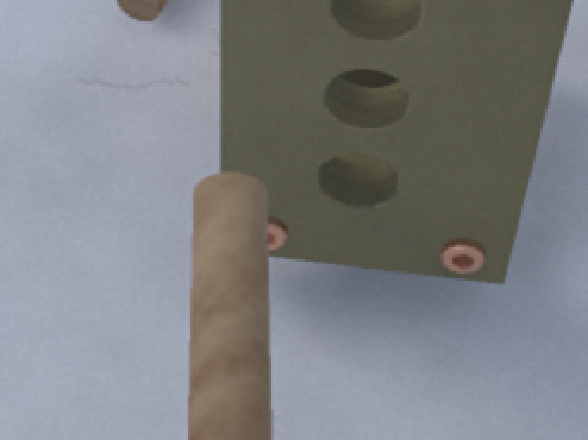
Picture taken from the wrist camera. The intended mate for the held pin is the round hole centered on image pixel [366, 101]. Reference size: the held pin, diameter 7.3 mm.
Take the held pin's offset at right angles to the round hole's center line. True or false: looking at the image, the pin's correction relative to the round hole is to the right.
True

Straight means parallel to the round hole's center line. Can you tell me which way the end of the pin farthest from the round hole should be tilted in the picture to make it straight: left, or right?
Left

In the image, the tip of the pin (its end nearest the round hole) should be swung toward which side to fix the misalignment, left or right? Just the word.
right

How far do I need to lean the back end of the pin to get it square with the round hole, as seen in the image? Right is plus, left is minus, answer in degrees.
-8°

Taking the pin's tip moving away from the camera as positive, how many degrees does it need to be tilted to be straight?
2°

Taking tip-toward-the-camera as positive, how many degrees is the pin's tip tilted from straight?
2 degrees

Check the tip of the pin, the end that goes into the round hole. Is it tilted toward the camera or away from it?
Toward the camera
